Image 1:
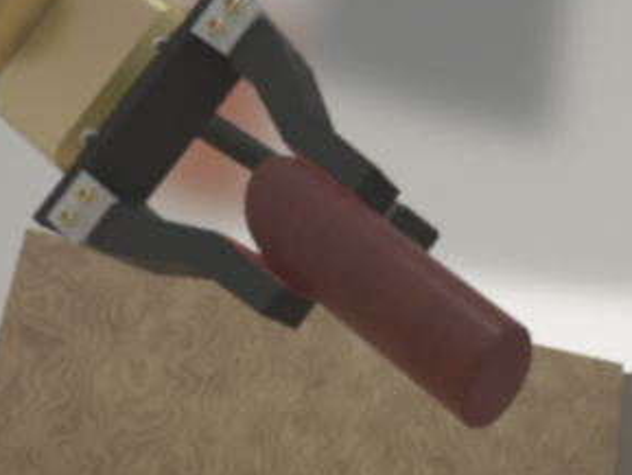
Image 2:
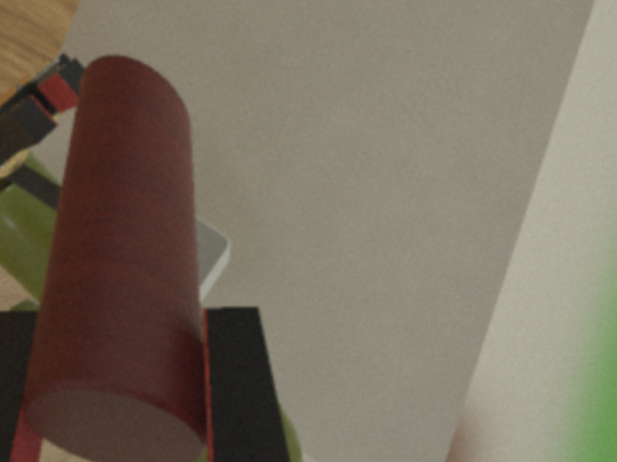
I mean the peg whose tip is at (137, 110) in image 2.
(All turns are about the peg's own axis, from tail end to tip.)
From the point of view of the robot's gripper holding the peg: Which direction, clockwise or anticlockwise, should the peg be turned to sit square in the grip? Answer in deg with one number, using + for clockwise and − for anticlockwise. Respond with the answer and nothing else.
22.0
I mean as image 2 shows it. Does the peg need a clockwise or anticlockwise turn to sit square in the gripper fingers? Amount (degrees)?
22.0° clockwise
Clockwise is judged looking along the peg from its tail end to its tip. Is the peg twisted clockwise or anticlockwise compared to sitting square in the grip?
anticlockwise
